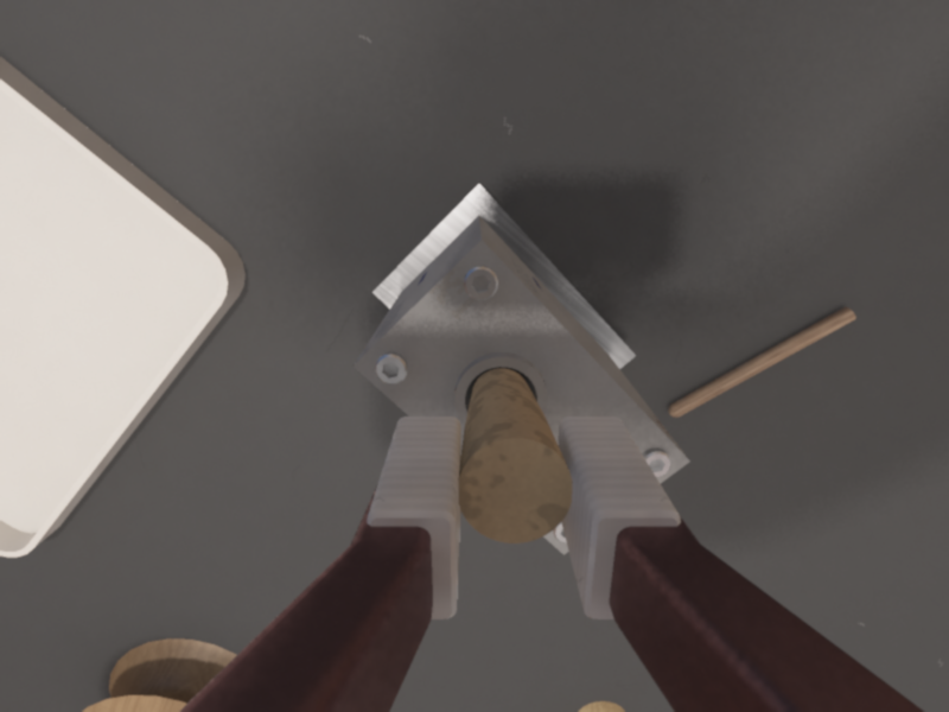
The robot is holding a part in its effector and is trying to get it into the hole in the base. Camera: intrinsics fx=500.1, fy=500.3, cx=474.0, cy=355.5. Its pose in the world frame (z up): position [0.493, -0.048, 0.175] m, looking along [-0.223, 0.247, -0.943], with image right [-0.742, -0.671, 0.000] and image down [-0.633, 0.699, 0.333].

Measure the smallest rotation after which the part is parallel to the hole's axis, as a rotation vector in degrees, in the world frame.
[-4, -4, 0]
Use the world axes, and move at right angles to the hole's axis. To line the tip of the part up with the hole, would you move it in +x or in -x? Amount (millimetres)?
1 mm -x
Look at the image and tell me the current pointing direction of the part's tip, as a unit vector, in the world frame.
[-0.07, 0.07, -0.99]
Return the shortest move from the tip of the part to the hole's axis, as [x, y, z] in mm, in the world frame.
[-1.0, 0.9, 0.0]
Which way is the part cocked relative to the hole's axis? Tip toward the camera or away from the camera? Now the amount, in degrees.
5.7 degrees away
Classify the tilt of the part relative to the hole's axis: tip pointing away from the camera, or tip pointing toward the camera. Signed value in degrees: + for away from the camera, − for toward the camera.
+5.7
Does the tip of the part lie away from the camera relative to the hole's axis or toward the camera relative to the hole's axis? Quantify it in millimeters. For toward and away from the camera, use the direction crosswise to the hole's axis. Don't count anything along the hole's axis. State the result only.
1 mm toward
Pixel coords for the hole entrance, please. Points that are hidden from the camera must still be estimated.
(501, 400)
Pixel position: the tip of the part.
(500, 396)
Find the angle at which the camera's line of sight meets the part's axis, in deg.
18.5
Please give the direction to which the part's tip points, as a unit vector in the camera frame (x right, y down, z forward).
[0.00, -0.24, 0.97]
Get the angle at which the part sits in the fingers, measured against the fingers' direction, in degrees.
5.7
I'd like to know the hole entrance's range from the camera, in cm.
9.9 cm
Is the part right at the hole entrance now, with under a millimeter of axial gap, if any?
yes
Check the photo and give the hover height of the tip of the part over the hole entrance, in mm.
1
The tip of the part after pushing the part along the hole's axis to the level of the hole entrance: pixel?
(500, 394)
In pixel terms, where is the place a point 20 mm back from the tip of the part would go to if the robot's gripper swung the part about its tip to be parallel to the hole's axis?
(507, 448)
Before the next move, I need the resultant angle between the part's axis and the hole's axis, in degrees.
5.7
